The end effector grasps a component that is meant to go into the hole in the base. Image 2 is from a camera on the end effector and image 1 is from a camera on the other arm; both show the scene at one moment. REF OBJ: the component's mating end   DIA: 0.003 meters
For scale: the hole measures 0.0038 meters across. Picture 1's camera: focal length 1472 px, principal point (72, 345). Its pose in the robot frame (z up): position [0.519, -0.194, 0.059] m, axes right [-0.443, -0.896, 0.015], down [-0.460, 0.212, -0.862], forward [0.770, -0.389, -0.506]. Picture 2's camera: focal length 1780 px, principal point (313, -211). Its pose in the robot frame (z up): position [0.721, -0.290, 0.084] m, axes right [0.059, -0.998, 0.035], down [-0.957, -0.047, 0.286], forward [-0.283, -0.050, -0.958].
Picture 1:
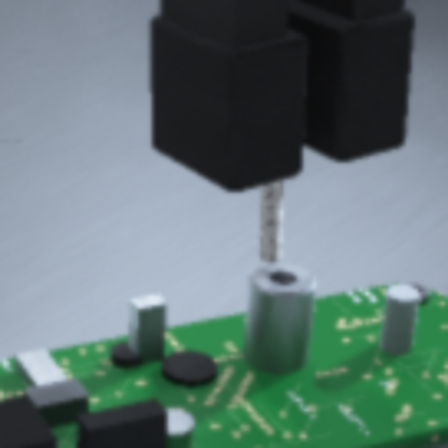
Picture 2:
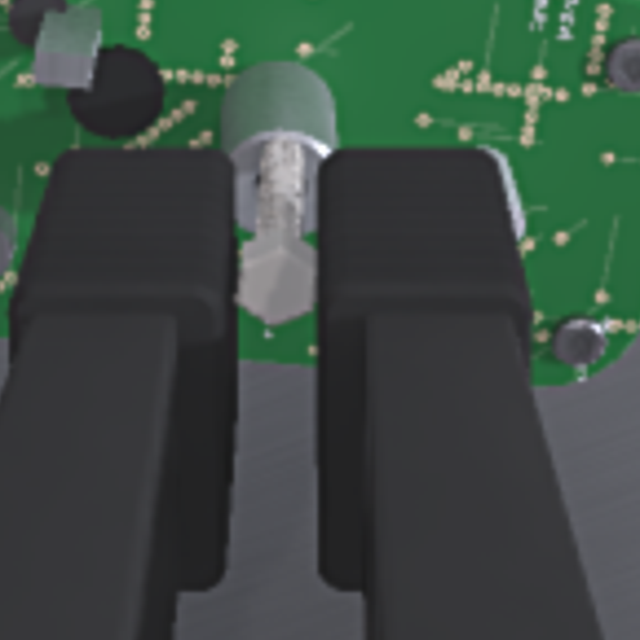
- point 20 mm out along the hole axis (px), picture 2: (285, 352)
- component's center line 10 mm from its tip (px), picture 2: (279, 223)
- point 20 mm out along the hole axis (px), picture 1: (297, 132)

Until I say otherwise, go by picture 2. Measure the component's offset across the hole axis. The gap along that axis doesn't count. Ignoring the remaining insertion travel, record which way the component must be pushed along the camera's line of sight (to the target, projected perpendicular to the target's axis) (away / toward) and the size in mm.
Away, 3.2 mm

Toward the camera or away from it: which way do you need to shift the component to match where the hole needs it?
Away
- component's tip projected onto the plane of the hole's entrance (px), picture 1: (269, 267)
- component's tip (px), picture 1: (270, 259)
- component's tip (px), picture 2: (282, 156)

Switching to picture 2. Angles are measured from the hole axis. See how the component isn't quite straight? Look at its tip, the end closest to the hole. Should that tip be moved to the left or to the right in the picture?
Left

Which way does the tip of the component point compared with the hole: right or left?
Right

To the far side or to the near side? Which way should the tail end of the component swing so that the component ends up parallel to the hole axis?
far side

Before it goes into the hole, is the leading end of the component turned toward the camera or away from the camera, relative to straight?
away
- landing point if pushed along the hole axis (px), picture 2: (282, 147)
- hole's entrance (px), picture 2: (280, 188)
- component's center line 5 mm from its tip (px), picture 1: (271, 223)
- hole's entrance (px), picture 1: (283, 277)

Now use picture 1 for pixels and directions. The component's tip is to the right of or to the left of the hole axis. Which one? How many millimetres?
1.9 mm left
